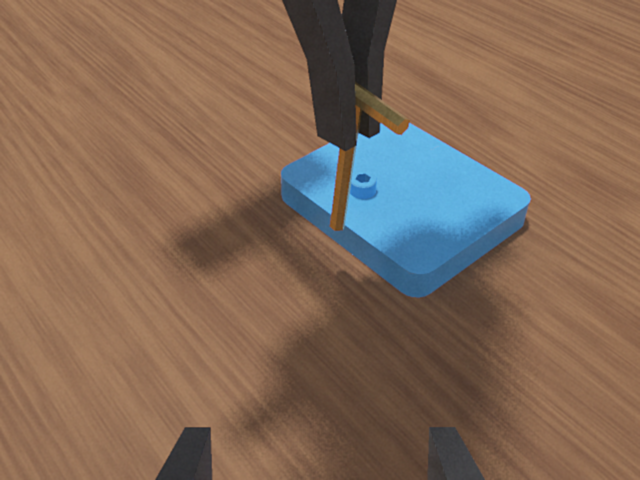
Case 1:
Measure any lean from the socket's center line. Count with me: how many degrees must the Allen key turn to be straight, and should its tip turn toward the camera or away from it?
4 degrees, toward the camera.
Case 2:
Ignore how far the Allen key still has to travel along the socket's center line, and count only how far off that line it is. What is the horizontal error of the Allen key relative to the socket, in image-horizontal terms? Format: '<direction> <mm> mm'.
left 8.8 mm
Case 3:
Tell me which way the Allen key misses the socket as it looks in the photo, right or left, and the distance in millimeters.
Left, 8.8 millimeters
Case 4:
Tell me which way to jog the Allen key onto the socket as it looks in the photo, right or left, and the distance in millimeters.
Right, 8.8 millimeters
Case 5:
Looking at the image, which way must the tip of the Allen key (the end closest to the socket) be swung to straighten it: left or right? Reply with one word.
right
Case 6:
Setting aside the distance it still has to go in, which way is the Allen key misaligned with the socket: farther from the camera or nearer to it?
Nearer
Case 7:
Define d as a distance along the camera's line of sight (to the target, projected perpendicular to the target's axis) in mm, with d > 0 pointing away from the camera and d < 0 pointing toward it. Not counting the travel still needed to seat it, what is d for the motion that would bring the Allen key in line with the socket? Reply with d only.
32.0
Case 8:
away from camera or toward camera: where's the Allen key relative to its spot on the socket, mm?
toward camera, 32.0 mm
